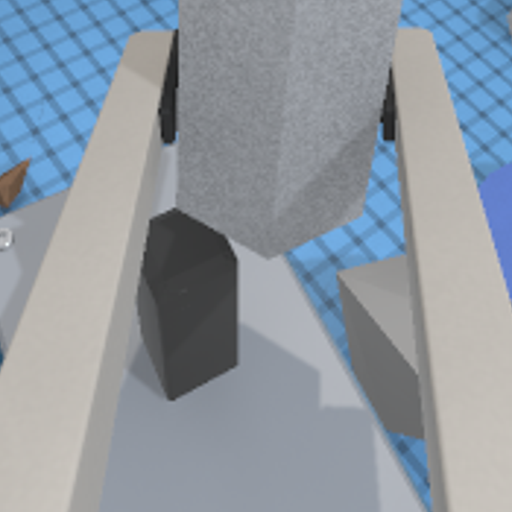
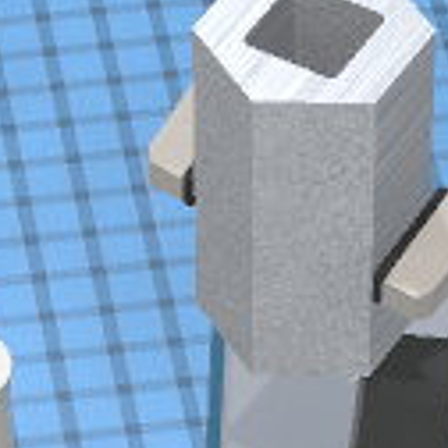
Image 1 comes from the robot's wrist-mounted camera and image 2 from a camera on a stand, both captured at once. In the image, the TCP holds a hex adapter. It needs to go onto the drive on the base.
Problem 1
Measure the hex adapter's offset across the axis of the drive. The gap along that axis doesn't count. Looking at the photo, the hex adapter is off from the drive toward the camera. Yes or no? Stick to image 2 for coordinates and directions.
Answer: Yes
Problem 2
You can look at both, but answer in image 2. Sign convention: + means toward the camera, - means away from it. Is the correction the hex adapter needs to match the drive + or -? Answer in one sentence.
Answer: The correction is -.
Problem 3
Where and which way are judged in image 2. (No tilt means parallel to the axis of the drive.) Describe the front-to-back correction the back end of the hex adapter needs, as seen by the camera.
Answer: Leaning away from the camera
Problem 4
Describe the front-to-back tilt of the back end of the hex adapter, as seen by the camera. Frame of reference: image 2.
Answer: Leaning toward the camera
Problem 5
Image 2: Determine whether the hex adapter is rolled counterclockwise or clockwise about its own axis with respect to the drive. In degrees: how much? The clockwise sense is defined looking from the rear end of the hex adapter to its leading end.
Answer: 29° clockwise
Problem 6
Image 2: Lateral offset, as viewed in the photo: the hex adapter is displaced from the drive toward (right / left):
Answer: Left
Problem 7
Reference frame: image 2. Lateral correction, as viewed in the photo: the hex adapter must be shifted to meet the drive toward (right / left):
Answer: Right
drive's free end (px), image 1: [181, 240]
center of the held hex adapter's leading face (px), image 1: [270, 169]
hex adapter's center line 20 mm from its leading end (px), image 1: [280, 69]
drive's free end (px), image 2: [414, 357]
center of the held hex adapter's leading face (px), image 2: [311, 305]
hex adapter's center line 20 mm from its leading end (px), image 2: [312, 193]
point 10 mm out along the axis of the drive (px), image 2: [423, 299]
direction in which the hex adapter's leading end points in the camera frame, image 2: [-0.02, 0.66, 0.75]
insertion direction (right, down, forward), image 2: [-0.11, 0.71, 0.70]
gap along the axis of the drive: 7.5 mm
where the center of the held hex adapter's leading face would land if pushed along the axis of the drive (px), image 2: [305, 348]
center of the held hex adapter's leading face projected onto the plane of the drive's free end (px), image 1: [269, 198]
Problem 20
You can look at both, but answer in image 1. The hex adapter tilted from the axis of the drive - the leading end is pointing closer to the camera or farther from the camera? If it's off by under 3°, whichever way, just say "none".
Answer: closer
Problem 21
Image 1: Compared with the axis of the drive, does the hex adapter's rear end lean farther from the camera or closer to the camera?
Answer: farther
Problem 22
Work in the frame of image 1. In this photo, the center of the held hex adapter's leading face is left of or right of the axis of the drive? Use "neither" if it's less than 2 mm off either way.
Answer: right
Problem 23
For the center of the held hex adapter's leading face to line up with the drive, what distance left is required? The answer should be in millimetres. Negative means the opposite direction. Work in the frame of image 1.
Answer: +12.8
